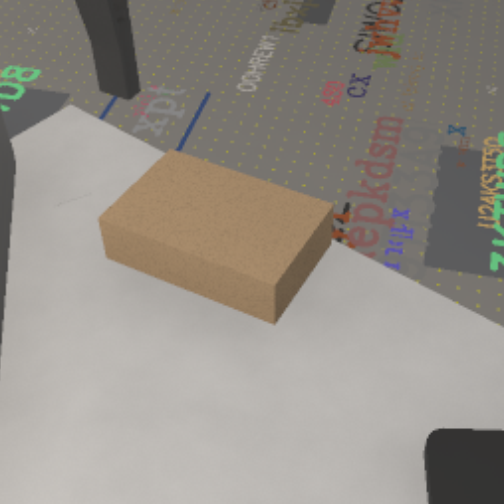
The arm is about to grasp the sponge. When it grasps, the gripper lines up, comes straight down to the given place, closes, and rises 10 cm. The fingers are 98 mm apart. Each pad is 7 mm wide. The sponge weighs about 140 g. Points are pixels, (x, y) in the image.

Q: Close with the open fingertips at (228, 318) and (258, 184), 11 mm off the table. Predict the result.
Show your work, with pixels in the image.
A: Way in: clear.
The fingers overlap it by 17 mm from their tips.
Width at the pads: 63 mm
Once gripped, the pads press on it head-on.
Weight: about 140 g
Center of mass: (219, 231), 15 mm horizontally from the middle of where it's gripped
The pads can hold that.
Answer: It's held firmly, and lifts cleanly.
